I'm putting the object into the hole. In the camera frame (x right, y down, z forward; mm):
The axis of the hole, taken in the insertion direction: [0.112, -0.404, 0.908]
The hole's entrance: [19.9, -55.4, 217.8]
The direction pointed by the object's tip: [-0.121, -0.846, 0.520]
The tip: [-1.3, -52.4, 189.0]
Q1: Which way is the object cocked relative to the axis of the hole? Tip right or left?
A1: Left
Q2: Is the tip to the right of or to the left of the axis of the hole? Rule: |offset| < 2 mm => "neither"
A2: Left
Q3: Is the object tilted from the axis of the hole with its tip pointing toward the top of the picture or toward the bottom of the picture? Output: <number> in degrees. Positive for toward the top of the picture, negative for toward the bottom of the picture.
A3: +34
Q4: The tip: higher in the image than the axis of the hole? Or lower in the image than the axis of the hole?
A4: Higher
